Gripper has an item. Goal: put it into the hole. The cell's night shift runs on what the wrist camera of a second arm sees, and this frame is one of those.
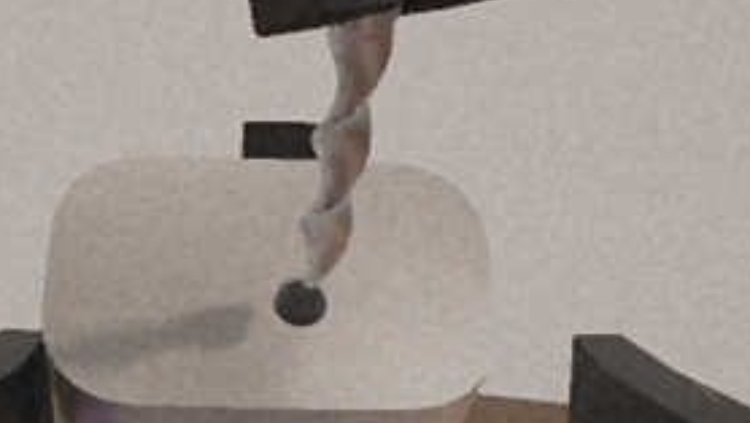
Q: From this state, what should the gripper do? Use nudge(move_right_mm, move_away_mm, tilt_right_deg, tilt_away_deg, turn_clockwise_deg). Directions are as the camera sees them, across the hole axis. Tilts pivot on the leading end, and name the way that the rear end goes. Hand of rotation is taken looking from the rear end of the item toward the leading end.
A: nudge(-1.1, 0.7, 0, 0, 0)
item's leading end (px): (316, 267)
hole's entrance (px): (300, 302)
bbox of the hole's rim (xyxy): [273, 279, 326, 325]
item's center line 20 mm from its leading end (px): (338, 152)
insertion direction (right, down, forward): [-0.09, 0.60, 0.79]
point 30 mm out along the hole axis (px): (329, 137)
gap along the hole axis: 9 mm
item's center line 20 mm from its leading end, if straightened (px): (338, 152)
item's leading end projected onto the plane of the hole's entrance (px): (309, 309)
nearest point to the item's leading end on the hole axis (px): (307, 260)
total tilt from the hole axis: 0°
